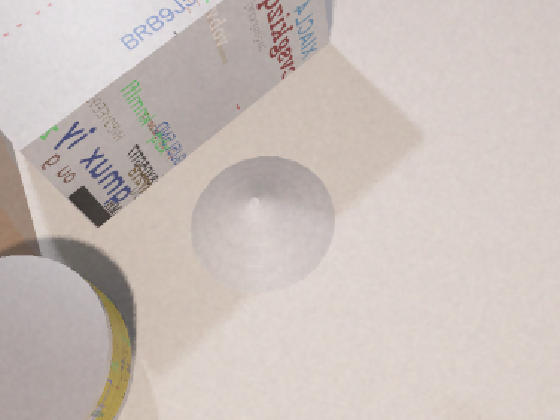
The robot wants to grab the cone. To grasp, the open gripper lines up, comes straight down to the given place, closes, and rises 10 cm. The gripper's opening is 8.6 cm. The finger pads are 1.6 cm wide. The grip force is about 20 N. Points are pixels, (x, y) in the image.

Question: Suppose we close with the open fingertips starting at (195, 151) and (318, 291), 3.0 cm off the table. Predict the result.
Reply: The fingers miss it, and close on air.
